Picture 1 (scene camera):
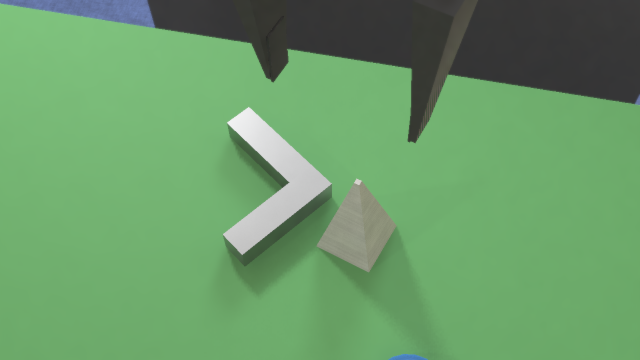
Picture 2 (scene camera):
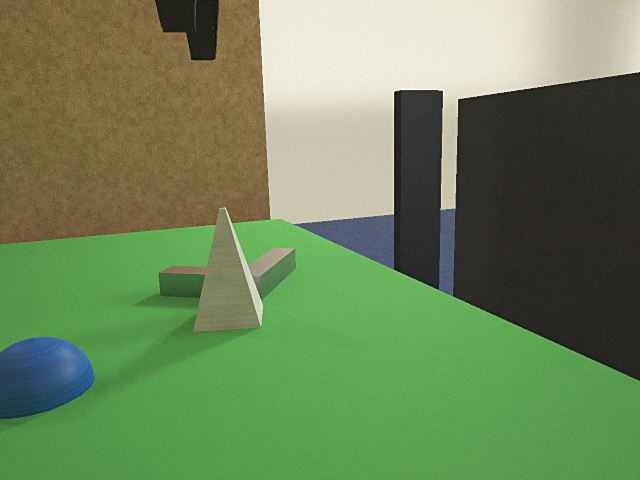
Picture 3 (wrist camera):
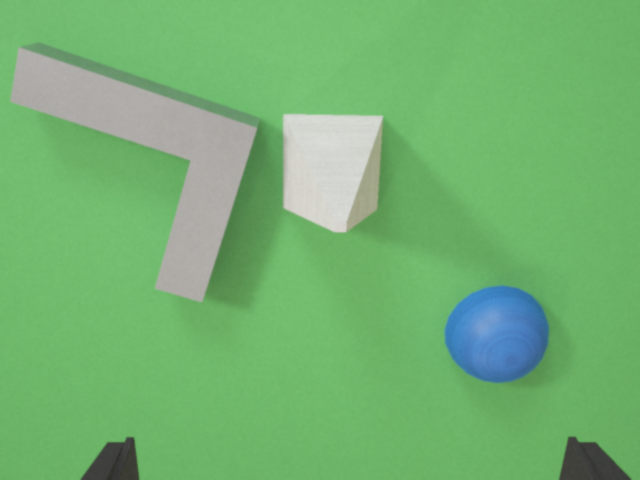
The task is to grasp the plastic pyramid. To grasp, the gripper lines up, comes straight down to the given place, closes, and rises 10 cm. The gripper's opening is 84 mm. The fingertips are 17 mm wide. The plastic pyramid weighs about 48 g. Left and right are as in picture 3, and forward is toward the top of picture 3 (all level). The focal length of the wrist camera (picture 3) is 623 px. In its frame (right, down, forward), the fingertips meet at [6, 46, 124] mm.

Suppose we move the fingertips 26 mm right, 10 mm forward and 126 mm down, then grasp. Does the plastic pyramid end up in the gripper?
Yes
